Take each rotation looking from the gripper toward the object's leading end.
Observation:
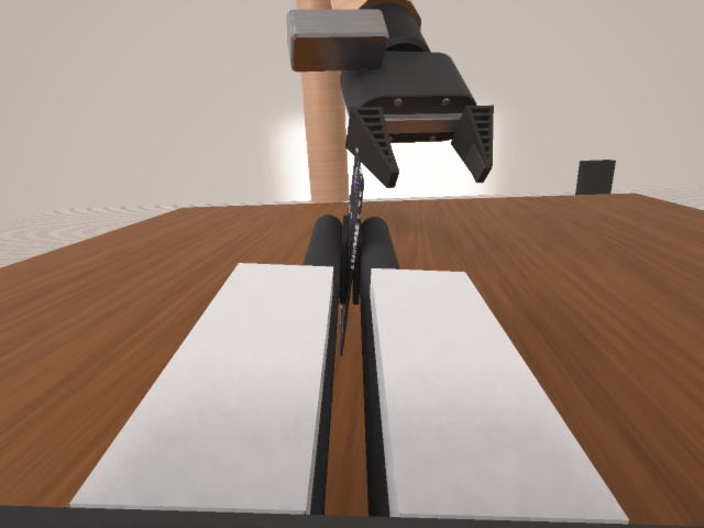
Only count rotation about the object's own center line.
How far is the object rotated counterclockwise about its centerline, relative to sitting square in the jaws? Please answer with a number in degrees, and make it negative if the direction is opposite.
-4.2
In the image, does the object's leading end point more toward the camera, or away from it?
away
